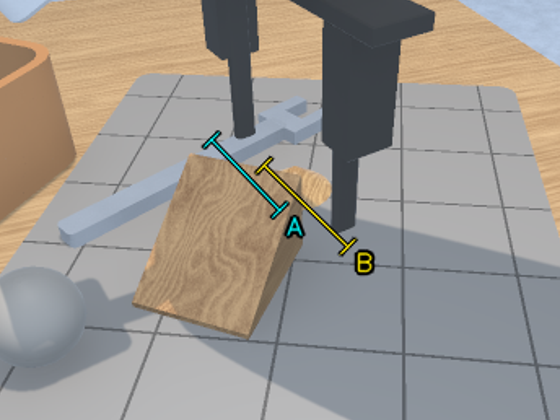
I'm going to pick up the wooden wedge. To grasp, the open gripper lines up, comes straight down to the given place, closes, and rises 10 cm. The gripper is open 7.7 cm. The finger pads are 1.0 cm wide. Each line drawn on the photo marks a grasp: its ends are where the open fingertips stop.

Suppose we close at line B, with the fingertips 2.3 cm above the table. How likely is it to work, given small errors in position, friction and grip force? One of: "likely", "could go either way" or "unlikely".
unlikely
